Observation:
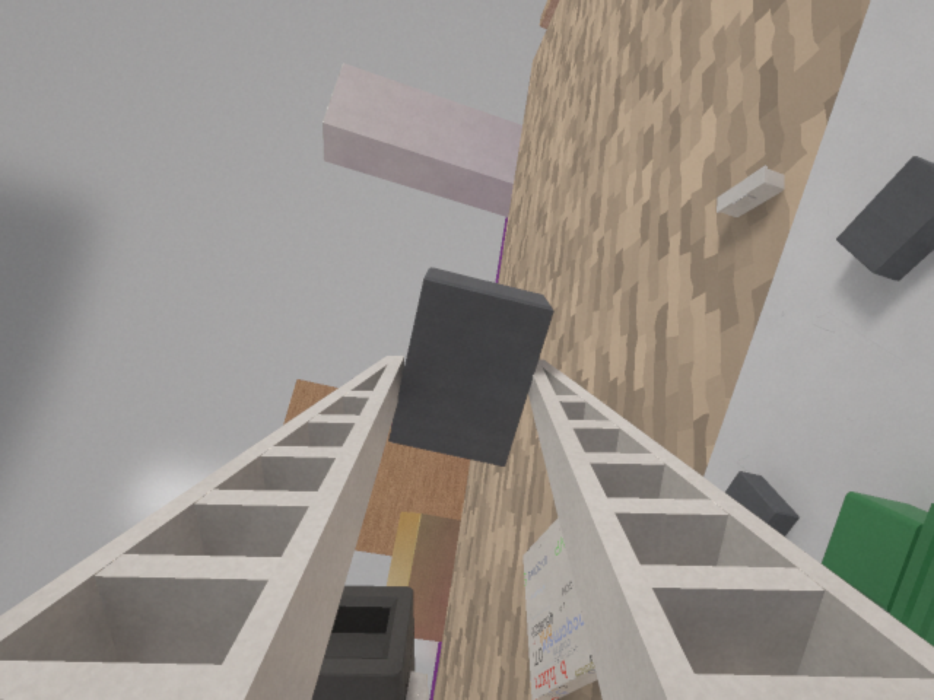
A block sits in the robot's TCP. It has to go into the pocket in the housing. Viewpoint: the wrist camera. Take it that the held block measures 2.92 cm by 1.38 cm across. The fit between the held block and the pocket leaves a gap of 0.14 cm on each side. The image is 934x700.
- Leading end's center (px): (447, 441)
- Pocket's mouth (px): (330, 624)
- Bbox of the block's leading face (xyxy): [390, 418, 501, 466]
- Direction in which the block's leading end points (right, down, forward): [-0.24, 0.92, 0.32]
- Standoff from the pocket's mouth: 59.0 mm
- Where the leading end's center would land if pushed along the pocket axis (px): (446, 617)
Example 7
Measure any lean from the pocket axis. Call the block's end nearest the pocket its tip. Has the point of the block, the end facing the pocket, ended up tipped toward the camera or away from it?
Away from it
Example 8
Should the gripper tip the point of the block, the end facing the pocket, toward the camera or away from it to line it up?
Toward the camera
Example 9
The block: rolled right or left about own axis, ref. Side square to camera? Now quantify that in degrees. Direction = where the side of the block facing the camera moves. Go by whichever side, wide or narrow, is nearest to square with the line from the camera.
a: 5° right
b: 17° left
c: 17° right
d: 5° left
a
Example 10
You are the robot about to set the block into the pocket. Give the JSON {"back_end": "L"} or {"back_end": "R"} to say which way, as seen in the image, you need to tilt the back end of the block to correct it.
{"back_end": "L"}
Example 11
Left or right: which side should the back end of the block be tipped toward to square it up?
Left
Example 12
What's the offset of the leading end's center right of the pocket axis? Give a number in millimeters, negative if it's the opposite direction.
+33.3
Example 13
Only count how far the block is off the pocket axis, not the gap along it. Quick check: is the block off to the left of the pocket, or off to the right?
It's off to the right.
